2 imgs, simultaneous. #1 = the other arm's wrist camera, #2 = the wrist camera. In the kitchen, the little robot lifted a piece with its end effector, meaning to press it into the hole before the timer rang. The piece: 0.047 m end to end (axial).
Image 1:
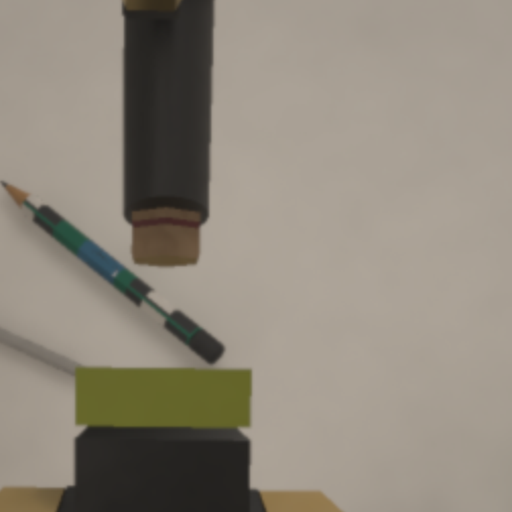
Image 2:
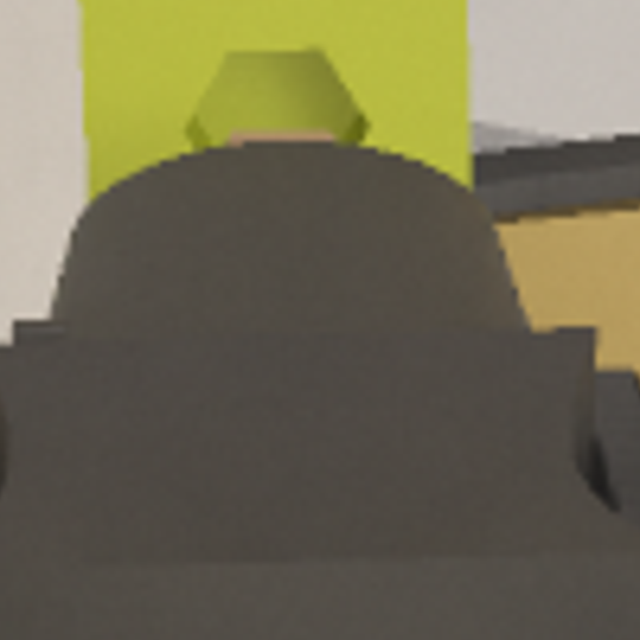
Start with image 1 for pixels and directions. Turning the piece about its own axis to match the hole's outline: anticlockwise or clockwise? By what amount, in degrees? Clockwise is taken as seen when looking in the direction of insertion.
0°
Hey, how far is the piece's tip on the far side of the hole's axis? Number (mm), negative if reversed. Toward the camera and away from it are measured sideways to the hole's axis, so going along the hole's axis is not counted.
-0.2
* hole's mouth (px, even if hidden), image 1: (163,371)
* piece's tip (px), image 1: (165,261)
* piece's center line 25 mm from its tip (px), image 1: (168,48)
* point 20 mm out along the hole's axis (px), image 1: (165,202)
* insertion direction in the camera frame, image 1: [-0.01, 1.00, 0.02]
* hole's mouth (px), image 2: (276,128)
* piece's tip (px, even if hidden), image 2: (282,207)
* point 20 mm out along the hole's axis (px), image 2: (279,260)
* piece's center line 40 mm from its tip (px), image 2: (294,605)
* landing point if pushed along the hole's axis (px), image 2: (280,127)
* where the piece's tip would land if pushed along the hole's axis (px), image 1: (164,371)
